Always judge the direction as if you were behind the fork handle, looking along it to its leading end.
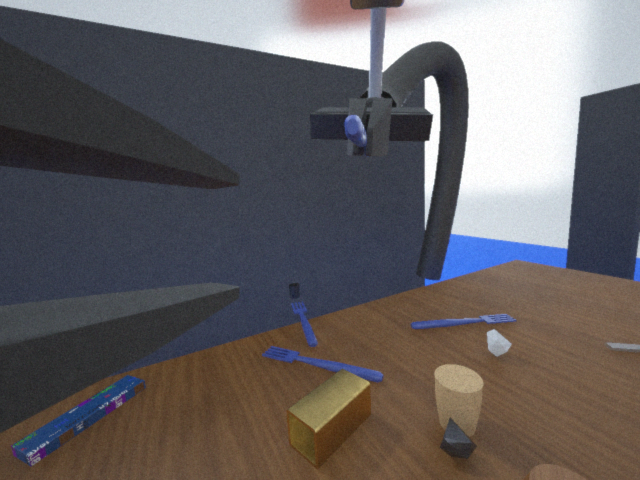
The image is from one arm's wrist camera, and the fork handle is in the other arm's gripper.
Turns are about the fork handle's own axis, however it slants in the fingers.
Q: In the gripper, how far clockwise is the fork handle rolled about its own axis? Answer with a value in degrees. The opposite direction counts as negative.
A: 12
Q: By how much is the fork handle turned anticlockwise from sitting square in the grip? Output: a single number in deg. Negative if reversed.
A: -12
